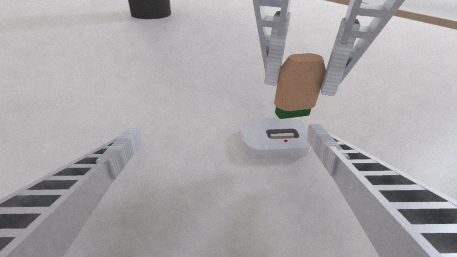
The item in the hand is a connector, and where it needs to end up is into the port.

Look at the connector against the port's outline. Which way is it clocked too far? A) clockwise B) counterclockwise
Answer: B
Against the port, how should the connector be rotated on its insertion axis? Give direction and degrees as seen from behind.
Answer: Clockwise 8°
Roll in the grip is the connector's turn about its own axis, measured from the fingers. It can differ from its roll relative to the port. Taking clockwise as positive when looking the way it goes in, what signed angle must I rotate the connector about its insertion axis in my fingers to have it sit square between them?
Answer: 32°
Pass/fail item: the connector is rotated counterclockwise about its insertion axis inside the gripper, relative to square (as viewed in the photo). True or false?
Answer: True
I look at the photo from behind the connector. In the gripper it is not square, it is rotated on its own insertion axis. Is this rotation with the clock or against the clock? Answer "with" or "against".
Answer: against
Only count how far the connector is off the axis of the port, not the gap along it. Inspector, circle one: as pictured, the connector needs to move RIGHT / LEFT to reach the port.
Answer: Left
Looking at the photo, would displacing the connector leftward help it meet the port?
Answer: Yes
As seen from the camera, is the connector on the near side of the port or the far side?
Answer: near
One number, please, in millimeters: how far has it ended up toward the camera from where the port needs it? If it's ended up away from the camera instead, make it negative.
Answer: +6 mm
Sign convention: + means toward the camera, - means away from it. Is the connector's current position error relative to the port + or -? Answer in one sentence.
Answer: The error is +.
